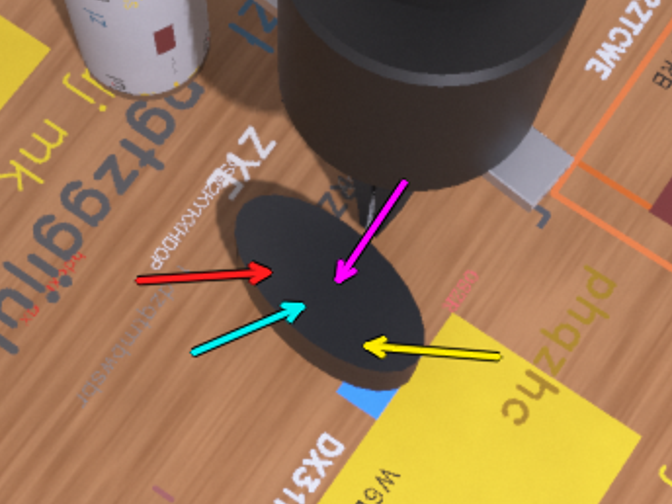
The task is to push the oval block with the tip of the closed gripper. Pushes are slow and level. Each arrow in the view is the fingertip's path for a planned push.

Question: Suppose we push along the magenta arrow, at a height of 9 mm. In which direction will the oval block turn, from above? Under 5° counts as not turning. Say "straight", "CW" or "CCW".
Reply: straight
